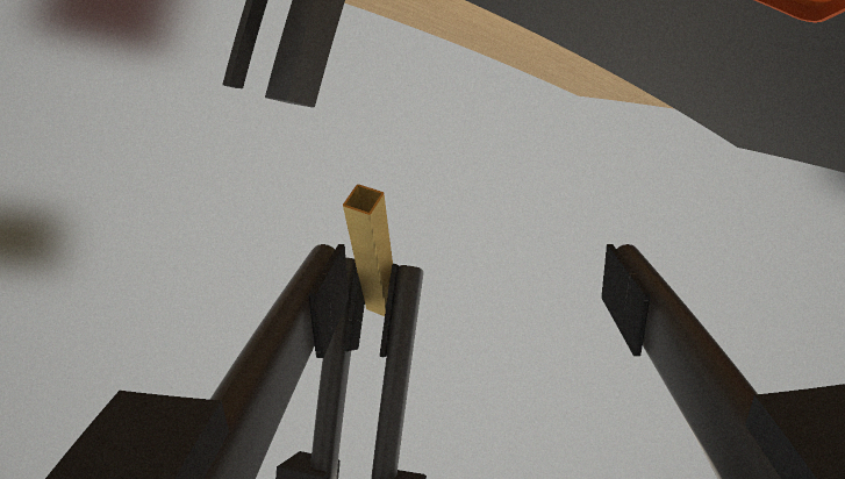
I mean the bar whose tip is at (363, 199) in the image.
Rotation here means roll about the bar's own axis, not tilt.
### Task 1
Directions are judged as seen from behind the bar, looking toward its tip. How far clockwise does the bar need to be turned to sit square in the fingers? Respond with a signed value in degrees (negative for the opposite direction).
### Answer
14

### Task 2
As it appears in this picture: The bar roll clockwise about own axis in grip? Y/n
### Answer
Yes
